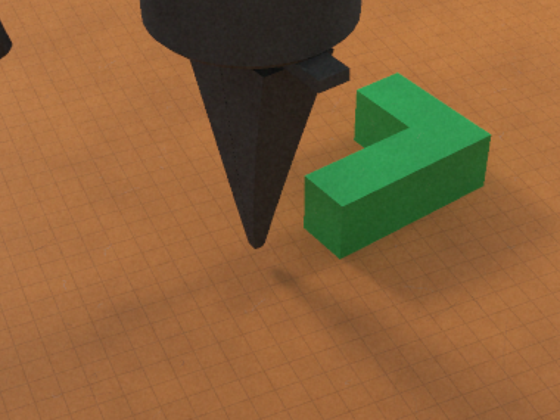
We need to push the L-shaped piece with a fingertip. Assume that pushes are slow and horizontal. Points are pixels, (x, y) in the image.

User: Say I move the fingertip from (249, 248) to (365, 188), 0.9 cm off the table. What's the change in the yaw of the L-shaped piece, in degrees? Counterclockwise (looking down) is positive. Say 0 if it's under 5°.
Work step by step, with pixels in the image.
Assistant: In the image, it goes mostly right.
The center of mass is at (399, 162). Projected to the push's height, it's at (398, 173).
The push's line passes through the center of mass.
Pushing right, through the center of mass, slides it with almost no turn.
Answer: 0
